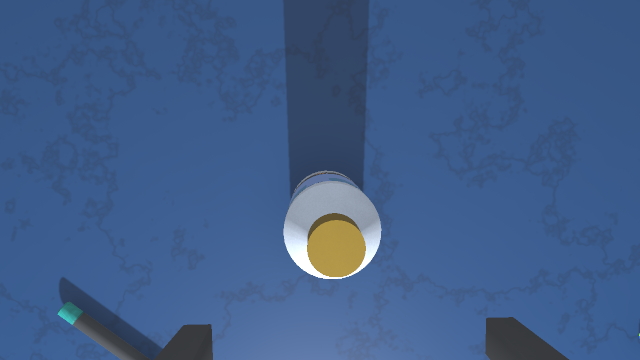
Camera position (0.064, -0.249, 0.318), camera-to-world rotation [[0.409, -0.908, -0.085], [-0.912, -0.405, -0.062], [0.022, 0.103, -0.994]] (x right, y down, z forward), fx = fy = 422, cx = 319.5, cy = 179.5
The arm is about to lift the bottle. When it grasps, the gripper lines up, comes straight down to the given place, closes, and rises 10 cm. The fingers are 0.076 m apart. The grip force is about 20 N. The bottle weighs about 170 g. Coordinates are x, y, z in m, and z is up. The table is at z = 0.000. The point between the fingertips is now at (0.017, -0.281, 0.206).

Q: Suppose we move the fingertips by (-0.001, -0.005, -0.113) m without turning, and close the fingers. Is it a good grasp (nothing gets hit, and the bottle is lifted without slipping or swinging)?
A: Yes.

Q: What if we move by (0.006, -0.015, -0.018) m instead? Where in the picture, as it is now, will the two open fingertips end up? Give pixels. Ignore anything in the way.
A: (275, 318) and (511, 313)

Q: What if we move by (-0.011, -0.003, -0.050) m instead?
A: (237, 307) and (428, 303)

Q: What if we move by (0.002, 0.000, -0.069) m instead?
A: (250, 263) and (422, 259)
